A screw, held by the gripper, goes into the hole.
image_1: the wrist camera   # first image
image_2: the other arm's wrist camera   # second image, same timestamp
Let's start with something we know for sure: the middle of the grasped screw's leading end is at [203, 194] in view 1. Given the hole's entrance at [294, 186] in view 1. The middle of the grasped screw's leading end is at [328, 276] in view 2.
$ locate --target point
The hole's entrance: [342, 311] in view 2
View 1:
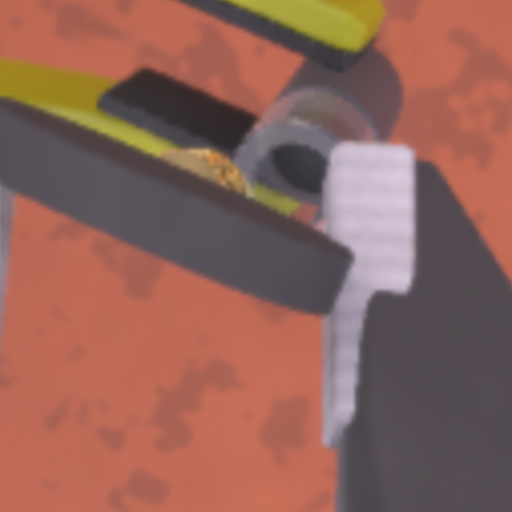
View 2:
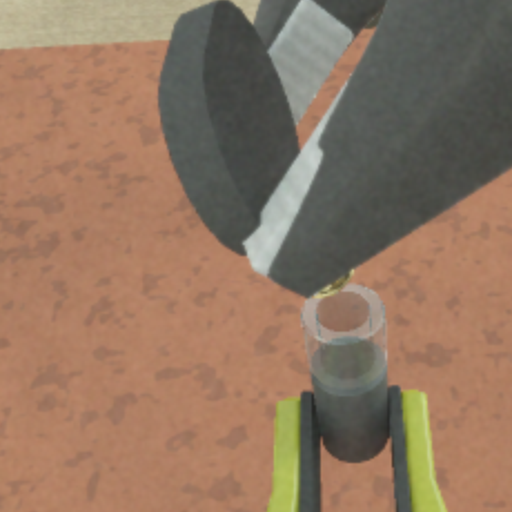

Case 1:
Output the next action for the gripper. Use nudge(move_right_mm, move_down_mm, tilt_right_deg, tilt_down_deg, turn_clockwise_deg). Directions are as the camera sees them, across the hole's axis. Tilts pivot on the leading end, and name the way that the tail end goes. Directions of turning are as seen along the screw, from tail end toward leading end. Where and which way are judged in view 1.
nudge(5.7, 3.3, -5, 17, 0)
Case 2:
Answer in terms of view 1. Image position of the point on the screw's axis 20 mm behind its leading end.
[166, 200]
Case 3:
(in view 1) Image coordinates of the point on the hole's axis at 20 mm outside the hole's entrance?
[251, 259]
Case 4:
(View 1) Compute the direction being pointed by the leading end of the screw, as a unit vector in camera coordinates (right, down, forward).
[0.13, -0.04, 0.99]
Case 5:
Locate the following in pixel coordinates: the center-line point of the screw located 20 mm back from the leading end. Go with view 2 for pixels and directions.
[258, 159]
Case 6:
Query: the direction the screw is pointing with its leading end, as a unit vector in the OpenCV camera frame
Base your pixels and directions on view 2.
[0.33, 0.59, 0.73]
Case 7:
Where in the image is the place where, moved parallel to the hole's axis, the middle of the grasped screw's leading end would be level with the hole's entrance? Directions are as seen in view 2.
[336, 343]
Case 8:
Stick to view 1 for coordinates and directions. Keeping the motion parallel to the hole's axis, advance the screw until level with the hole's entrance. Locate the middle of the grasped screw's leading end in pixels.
[236, 149]
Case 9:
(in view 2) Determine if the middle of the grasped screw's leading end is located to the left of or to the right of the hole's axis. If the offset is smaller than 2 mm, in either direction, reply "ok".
ok
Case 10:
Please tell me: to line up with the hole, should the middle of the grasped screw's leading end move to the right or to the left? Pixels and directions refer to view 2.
Right
